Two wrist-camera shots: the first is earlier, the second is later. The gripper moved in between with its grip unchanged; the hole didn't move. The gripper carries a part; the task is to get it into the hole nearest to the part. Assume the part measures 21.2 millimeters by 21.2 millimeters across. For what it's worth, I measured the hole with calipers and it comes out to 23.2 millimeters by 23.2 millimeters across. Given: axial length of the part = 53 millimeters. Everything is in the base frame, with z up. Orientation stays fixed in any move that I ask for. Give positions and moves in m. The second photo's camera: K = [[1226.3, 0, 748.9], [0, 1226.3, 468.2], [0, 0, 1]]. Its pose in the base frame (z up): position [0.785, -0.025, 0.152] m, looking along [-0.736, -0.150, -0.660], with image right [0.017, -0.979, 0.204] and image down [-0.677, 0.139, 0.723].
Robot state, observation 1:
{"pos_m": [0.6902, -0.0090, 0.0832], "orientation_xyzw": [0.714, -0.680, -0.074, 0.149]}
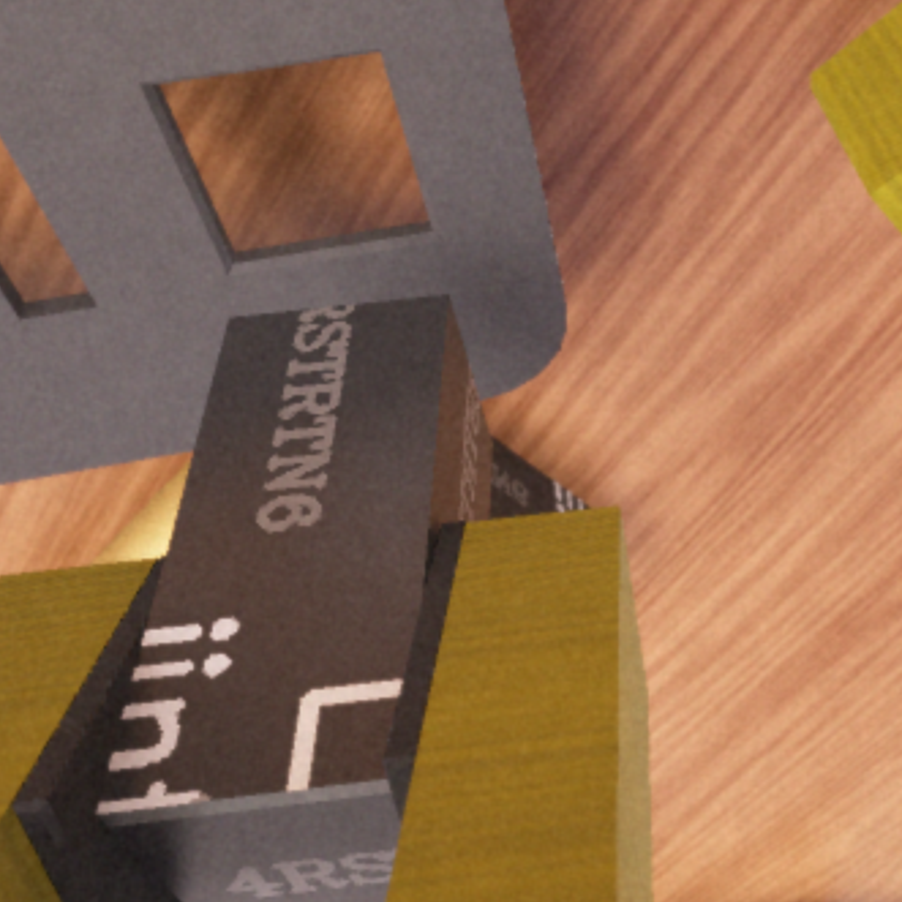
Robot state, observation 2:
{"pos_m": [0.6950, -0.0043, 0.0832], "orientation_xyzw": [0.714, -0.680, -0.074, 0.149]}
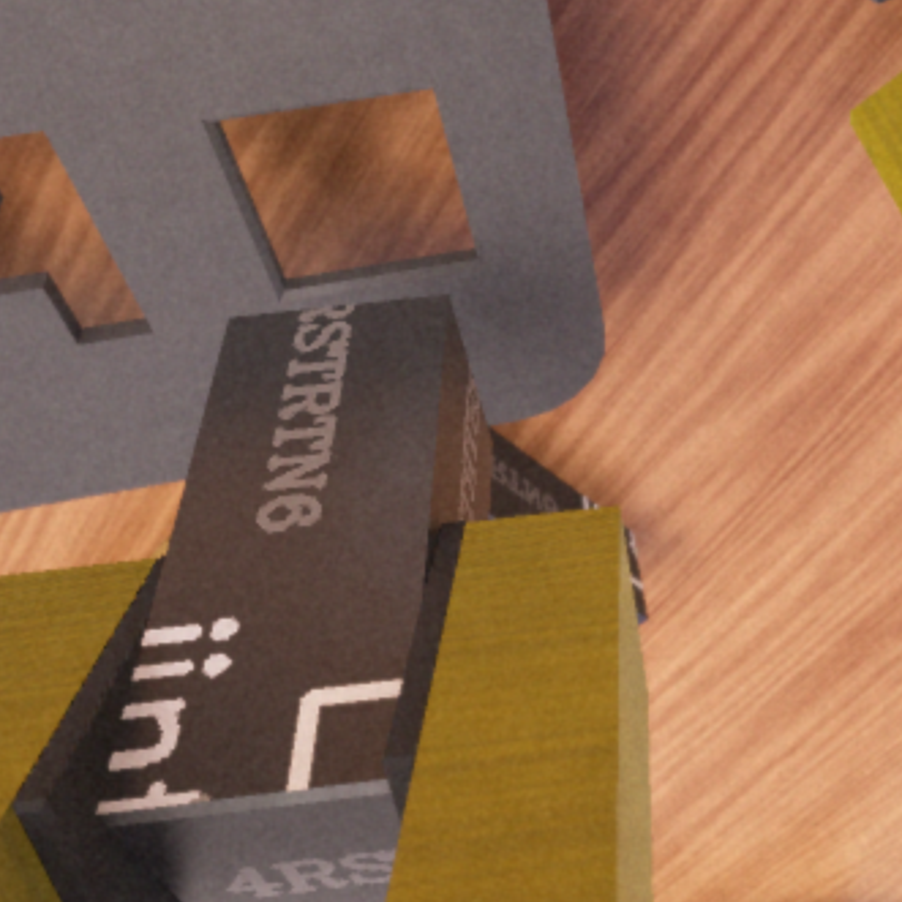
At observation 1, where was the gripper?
[0.6902, -0.0090, 0.0832]

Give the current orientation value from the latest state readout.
[0.714, -0.680, -0.074, 0.149]
